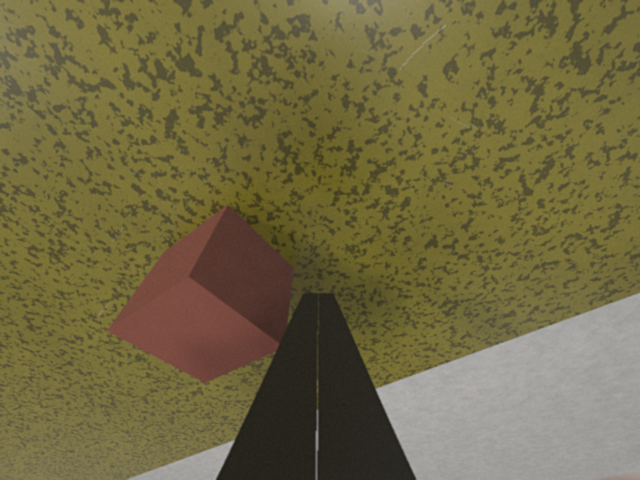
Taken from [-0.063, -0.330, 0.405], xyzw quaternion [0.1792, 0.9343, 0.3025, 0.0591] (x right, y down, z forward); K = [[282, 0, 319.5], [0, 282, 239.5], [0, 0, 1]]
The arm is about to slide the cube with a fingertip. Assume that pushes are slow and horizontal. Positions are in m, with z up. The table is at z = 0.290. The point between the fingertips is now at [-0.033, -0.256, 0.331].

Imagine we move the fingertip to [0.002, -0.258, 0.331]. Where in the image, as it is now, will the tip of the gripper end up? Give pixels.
[236, 315]

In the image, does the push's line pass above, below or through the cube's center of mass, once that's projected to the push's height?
Through it

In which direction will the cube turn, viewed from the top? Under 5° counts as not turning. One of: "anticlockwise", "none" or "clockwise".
none
